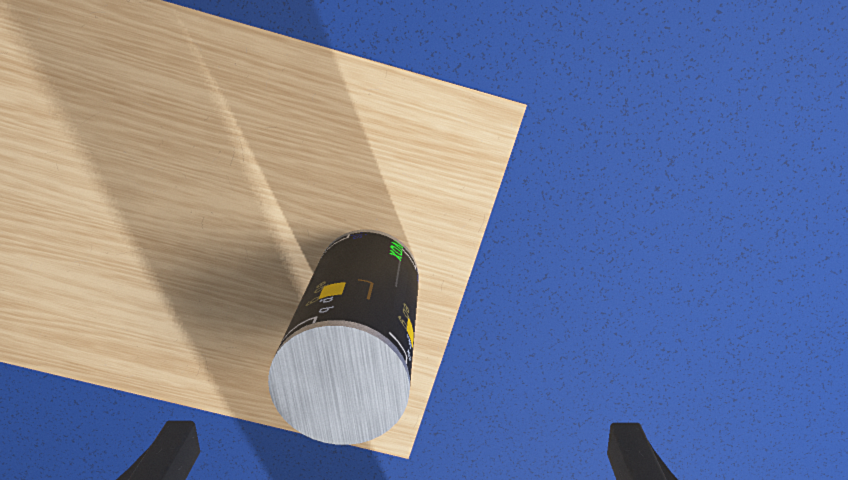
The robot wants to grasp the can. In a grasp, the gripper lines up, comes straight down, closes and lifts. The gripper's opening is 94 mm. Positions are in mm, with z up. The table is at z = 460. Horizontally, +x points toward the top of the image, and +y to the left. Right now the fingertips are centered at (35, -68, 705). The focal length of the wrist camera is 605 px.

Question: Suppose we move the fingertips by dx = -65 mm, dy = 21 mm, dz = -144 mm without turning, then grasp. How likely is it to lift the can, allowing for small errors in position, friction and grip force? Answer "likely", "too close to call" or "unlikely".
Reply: unlikely

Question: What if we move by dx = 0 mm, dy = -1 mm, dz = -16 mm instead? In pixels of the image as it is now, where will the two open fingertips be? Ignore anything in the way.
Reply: (225, 395) and (596, 396)
